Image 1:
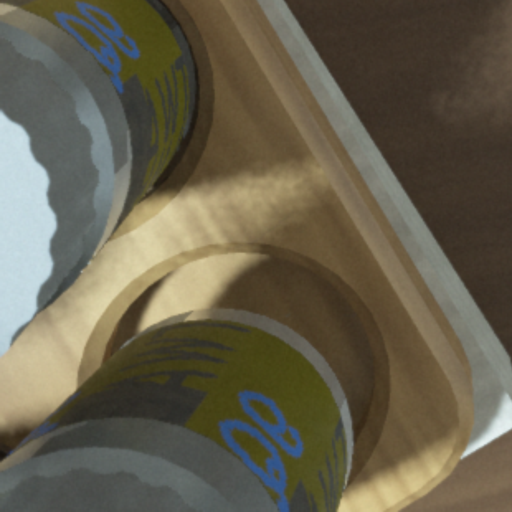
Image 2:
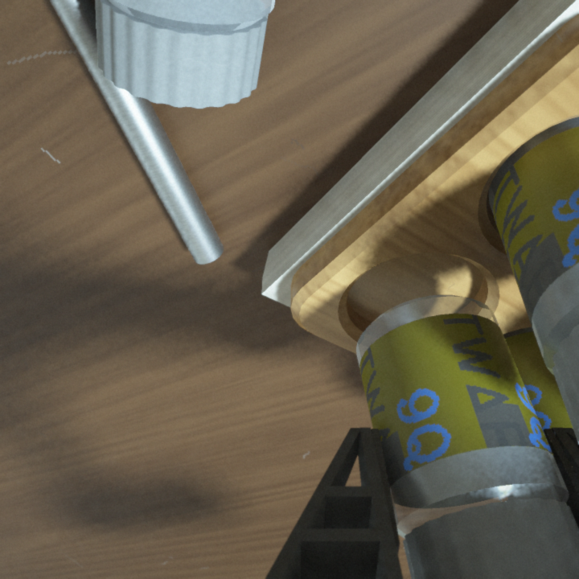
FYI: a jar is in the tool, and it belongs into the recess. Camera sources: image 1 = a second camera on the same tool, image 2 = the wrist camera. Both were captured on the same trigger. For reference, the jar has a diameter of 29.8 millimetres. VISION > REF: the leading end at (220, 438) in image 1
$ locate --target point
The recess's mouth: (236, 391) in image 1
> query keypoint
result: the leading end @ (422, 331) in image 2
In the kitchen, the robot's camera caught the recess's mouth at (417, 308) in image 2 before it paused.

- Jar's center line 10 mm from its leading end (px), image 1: (194, 478)
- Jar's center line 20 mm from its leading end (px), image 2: (450, 417)
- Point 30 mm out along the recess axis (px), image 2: (440, 430)
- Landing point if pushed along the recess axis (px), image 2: (417, 303)
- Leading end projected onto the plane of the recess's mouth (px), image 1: (231, 404)

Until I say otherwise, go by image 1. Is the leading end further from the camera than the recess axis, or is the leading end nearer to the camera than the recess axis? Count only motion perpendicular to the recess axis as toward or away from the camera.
Further

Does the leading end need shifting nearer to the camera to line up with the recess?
Yes

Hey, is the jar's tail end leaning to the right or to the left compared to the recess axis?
Left

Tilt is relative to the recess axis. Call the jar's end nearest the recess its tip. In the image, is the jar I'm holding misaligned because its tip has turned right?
Yes

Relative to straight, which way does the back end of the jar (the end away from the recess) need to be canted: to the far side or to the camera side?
Far side

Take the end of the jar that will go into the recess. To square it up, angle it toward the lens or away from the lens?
Toward the lens

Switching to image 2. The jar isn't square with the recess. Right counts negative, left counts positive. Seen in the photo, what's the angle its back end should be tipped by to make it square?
6°
